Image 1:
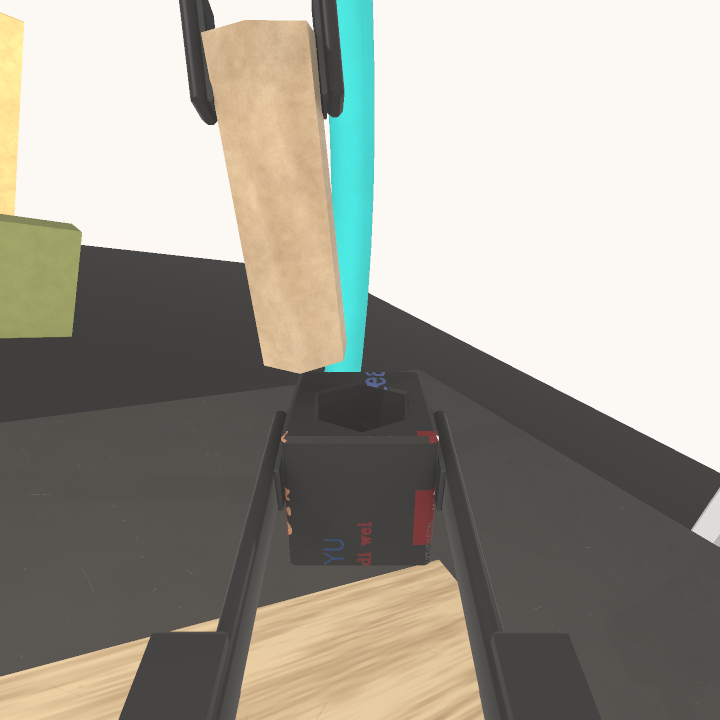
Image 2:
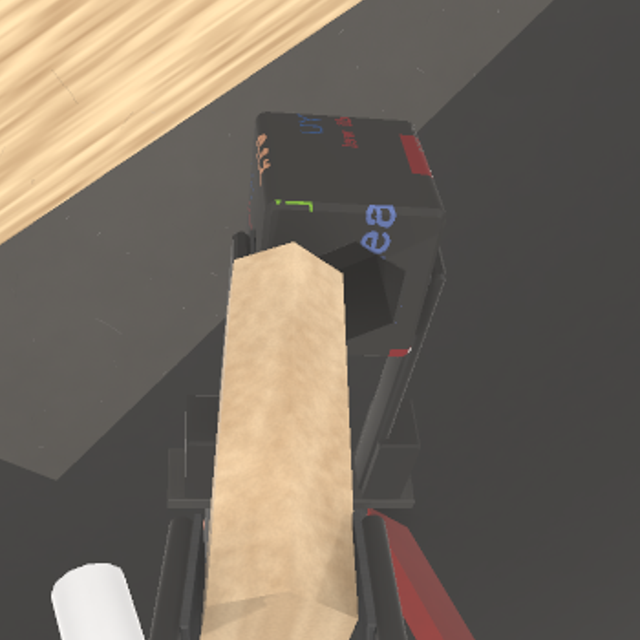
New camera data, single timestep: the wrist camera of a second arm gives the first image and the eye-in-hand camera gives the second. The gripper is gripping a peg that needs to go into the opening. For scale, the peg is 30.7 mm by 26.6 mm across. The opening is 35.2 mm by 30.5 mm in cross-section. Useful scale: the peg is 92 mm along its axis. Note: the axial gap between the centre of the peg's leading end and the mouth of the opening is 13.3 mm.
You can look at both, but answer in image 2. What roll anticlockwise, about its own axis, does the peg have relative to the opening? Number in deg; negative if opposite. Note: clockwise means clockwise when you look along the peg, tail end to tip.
-2
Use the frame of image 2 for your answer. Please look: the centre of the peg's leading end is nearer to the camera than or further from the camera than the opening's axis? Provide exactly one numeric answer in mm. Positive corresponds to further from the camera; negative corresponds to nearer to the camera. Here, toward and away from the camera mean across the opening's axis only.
-16.2
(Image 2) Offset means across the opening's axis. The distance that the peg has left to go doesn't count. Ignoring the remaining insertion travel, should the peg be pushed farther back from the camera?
Yes.
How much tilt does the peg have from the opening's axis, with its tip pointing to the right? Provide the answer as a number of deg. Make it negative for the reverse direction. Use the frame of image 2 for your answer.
6
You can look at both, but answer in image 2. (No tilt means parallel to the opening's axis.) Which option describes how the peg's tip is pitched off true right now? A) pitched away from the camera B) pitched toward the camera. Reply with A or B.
B
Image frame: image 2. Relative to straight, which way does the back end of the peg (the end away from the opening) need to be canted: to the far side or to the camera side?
Camera side
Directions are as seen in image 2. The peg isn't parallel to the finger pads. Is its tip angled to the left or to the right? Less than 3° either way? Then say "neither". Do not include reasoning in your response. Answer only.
neither
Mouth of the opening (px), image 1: [361, 403]
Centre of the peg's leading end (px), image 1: [306, 353]
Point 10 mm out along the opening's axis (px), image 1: [361, 376]
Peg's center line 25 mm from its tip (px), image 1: [296, 282]
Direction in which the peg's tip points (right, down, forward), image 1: [0.08, 0.90, 0.43]
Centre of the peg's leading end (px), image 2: [284, 290]
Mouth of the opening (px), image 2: [344, 297]
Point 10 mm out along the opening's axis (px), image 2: [349, 321]
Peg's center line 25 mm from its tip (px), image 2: [282, 363]
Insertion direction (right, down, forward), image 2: [-0.08, -0.72, 0.69]
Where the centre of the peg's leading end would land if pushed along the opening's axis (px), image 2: [280, 259]
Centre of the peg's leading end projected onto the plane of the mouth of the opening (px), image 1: [308, 388]
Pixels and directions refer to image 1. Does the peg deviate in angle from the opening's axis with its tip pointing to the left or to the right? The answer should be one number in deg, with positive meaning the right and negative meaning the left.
5
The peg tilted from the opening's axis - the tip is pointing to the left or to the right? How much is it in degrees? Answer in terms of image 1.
5° right
